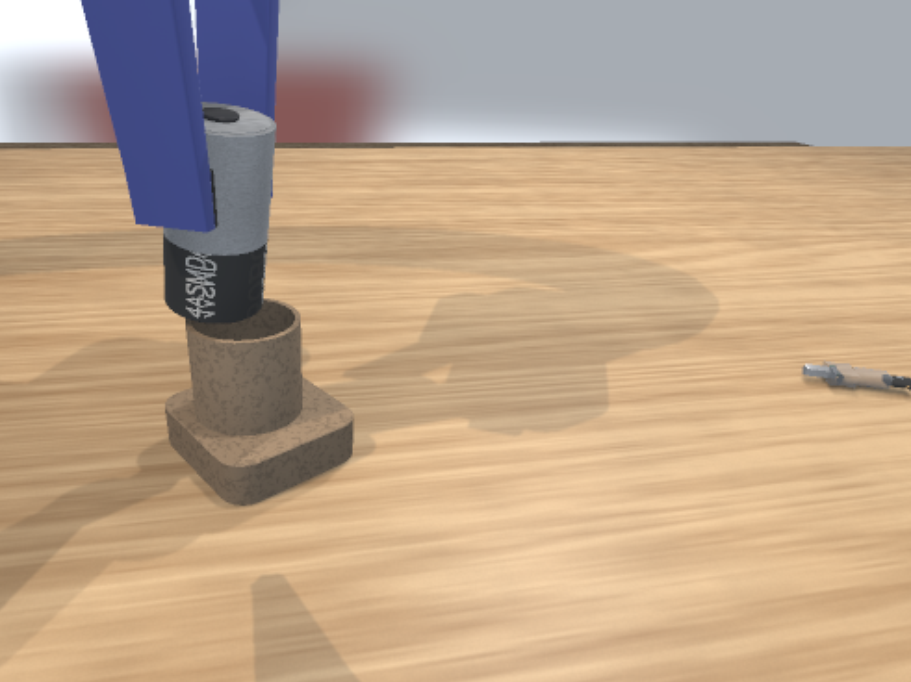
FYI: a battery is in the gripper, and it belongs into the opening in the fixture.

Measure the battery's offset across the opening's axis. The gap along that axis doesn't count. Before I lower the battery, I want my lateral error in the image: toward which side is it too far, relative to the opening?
The left.
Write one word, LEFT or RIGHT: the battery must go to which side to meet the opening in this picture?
RIGHT
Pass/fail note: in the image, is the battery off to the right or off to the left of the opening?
Off to the left
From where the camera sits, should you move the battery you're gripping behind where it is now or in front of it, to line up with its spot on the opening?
In front
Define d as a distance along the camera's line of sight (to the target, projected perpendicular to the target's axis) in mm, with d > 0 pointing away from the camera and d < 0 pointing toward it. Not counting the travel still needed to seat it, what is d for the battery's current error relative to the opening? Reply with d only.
7.8
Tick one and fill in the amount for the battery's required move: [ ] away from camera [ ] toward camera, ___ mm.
Toward camera, 7.8 mm
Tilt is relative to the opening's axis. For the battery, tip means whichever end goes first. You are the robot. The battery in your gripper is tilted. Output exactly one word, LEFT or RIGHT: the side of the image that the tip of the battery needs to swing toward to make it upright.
RIGHT
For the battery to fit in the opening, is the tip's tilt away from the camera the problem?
Yes
